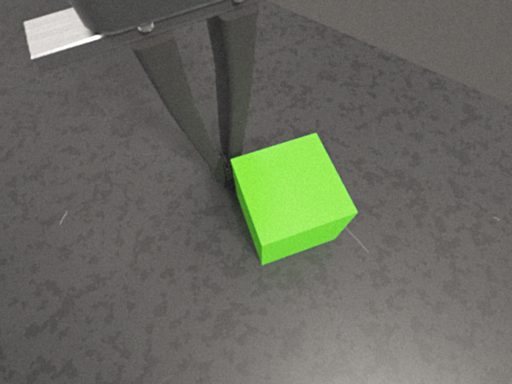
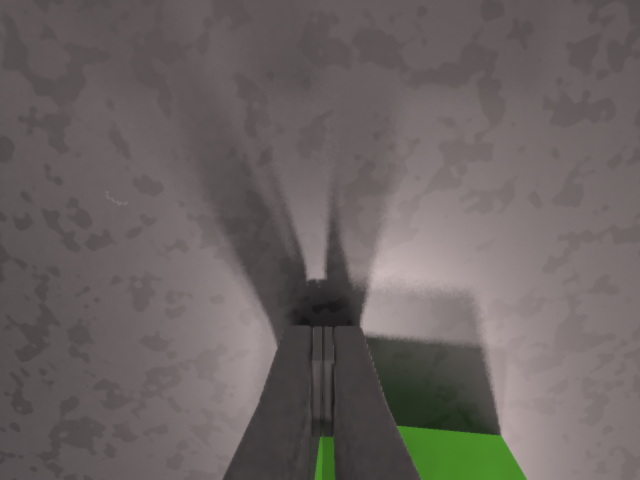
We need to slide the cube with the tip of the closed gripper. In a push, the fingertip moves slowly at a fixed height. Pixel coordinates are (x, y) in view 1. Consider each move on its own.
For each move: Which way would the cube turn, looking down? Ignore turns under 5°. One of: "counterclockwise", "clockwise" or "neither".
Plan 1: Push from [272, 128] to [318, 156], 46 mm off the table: clockwise
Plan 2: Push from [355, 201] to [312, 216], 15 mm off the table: clockwise
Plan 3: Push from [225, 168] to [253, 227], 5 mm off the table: counterclockwise
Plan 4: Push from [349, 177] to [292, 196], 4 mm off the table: counterclockwise
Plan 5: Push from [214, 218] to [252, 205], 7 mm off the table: clockwise
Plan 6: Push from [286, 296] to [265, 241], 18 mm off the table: clockwise
